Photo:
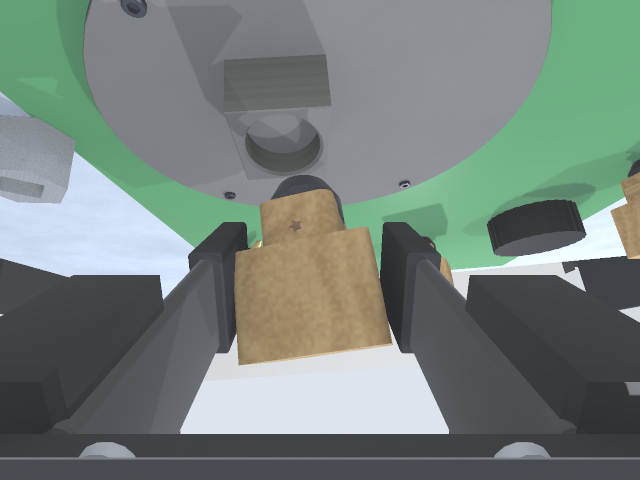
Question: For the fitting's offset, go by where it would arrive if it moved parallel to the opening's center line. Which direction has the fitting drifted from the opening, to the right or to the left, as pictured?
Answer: It has drifted to the right.

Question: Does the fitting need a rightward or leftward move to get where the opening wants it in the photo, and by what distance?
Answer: Leftward, 6 mm

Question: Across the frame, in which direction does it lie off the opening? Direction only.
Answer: right

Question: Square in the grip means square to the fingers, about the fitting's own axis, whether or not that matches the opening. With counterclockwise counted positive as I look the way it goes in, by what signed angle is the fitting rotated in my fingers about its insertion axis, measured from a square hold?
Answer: 12.6°

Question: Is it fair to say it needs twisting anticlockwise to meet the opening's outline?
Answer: No

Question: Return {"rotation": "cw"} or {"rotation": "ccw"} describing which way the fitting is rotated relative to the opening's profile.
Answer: {"rotation": "ccw"}

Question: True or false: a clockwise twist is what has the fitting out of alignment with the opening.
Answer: False

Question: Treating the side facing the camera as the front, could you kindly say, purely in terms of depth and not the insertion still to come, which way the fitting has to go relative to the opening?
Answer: Toward the front

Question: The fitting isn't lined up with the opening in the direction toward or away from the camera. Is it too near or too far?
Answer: Too far

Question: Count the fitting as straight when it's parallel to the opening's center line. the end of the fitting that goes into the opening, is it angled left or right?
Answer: left
